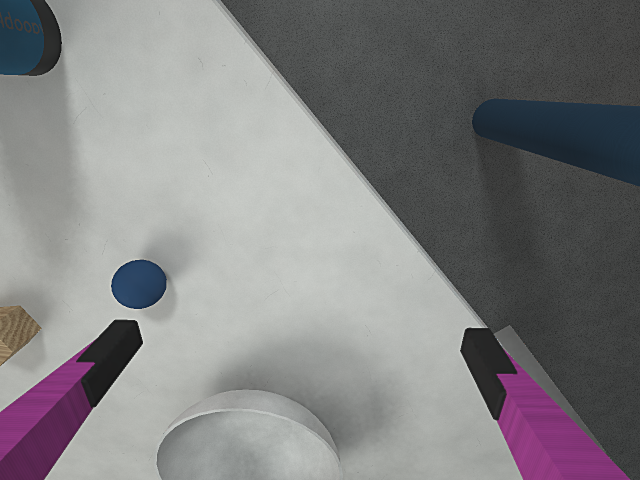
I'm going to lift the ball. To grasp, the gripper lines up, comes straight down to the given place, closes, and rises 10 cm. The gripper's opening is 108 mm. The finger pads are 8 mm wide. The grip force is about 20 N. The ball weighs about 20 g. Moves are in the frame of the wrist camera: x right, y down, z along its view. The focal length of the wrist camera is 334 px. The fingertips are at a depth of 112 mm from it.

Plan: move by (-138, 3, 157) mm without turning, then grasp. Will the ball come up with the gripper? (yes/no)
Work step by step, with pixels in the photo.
Open fingertips: (73, 282) and (205, 285)
Their height above the table: 24 mm
Way in: clear.
The fingers overlap it by 16 mm from their tips.
Width at the pads: 38 mm
Once gripped, the pads press on it about 10° from head-on.
Weight: about 20 g
Center of mass: (139, 284), 3 mm horizontally from the middle of where it's gripped
The pads can hold that.
Answer: yes

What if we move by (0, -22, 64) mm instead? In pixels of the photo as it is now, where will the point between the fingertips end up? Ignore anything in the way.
(306, 259)
